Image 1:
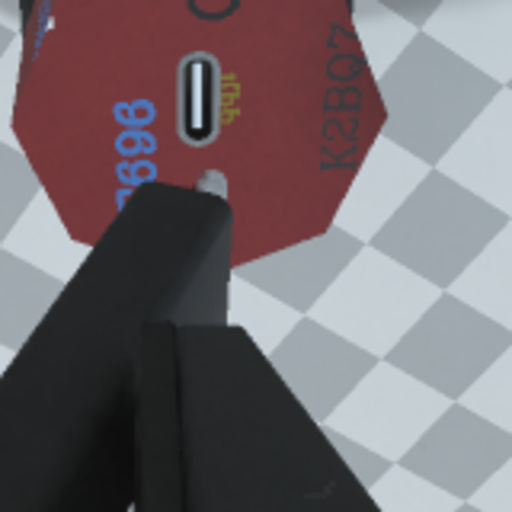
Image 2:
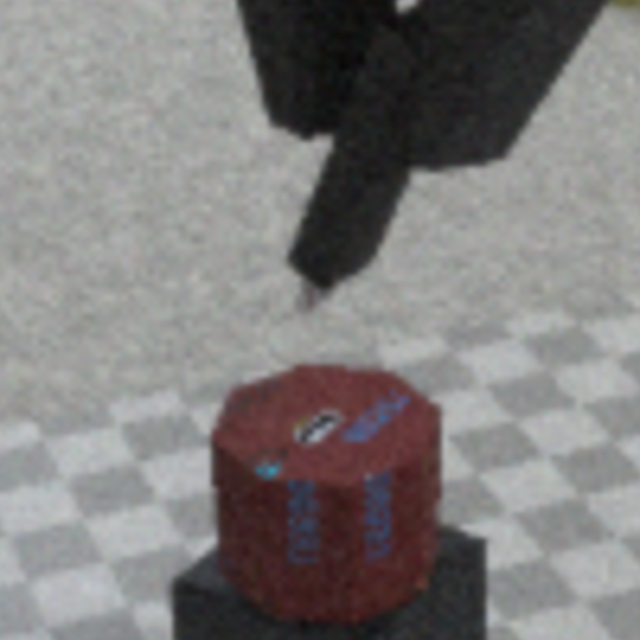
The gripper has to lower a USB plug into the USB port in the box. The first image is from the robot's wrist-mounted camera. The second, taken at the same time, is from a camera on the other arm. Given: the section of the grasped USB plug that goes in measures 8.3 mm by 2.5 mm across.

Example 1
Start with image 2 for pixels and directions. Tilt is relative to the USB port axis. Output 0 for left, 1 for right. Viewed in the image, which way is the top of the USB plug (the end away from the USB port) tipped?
1

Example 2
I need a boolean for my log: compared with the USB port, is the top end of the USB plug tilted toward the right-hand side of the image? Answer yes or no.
yes

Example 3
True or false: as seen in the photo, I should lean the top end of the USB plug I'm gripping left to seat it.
True

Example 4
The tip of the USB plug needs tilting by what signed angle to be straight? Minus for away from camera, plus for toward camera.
+10.2°

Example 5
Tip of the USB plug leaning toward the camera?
No
